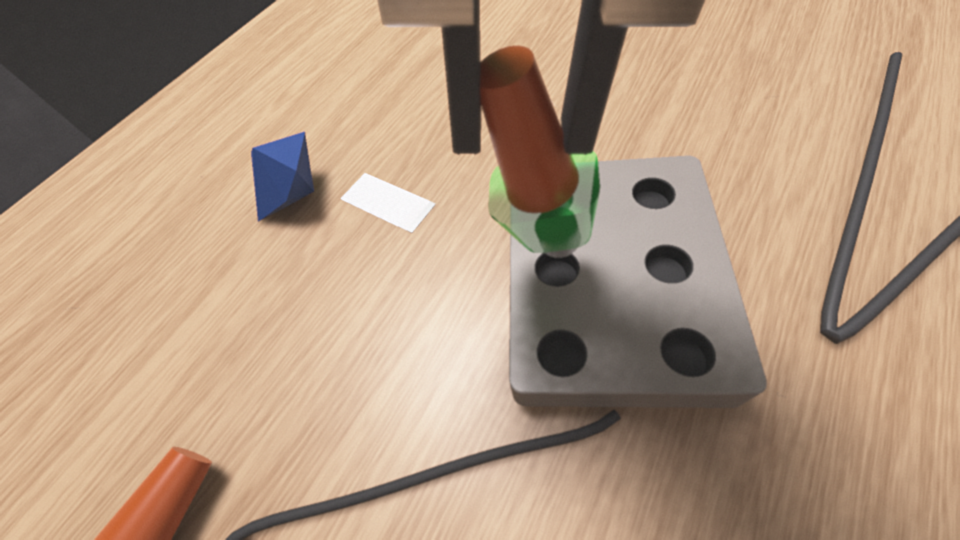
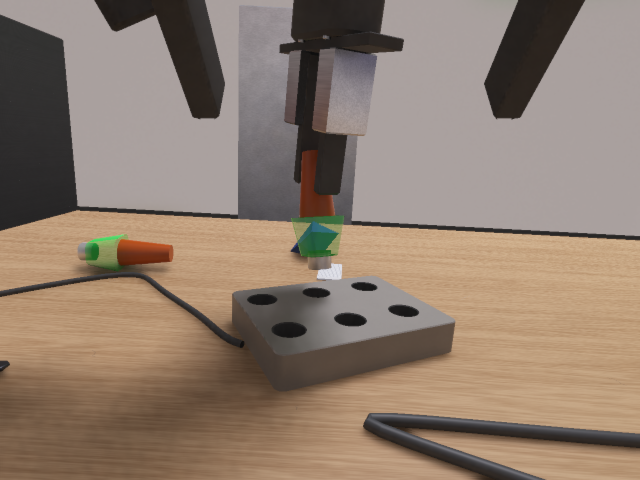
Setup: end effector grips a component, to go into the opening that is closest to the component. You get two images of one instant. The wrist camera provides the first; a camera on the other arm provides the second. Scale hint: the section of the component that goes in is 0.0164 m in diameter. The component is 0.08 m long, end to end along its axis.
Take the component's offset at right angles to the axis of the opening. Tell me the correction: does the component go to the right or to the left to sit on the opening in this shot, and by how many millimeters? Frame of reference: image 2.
To the left, 1.6 millimeters
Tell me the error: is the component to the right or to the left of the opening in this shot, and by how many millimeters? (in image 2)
To the right, 1.6 millimeters
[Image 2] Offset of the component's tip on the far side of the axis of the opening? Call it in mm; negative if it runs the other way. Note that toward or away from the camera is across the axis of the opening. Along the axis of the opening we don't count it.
-0.6
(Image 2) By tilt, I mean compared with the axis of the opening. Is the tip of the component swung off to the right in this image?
Yes.
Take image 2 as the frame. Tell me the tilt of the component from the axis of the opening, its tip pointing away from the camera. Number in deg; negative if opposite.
-11
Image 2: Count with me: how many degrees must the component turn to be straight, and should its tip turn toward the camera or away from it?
11 degrees, away from the camera.
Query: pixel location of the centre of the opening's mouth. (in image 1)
(556, 267)
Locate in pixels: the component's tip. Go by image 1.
(560, 241)
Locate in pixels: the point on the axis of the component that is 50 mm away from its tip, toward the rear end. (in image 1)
(531, 153)
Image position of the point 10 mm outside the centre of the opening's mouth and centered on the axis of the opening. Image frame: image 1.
(557, 254)
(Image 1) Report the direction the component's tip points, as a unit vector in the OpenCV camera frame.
[0.33, 0.47, 0.82]
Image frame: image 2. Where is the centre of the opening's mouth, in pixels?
(316, 292)
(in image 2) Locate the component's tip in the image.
(320, 268)
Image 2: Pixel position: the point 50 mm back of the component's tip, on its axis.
(316, 196)
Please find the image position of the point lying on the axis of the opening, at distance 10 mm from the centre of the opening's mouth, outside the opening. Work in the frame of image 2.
(317, 279)
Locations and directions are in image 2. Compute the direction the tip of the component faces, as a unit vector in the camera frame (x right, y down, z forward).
[0.05, 1.00, 0.05]
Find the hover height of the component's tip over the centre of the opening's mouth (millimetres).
18.1 mm
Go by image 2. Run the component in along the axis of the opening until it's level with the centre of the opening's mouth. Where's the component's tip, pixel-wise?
(318, 292)
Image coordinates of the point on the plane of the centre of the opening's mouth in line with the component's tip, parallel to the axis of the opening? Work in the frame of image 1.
(559, 264)
